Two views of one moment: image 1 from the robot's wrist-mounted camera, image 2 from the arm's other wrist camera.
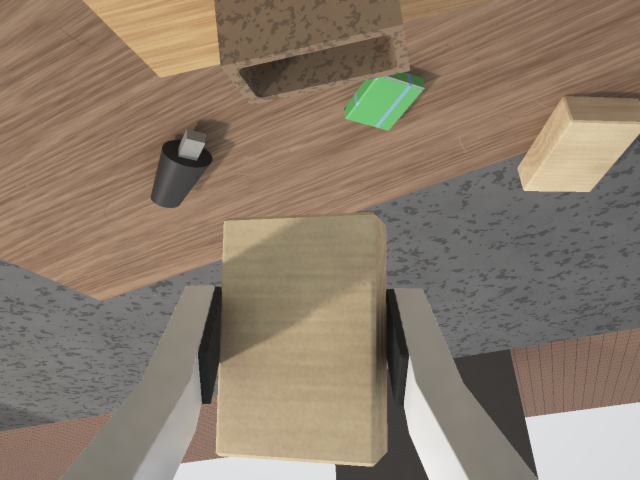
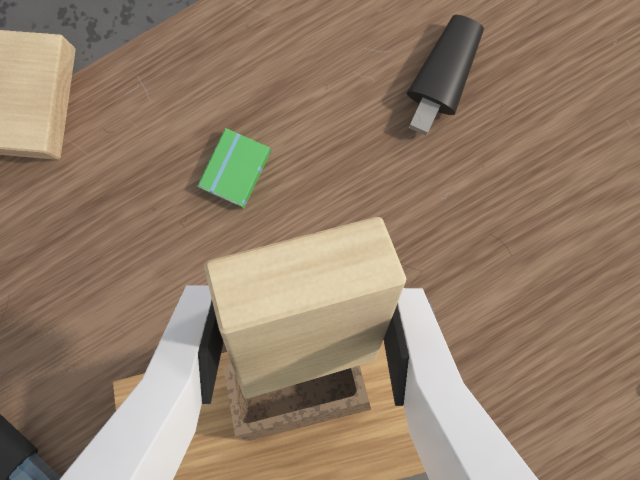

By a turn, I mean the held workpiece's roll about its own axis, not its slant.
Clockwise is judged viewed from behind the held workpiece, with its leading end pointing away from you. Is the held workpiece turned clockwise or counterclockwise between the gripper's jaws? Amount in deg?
17 degrees counterclockwise
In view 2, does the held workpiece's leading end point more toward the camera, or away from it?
Away
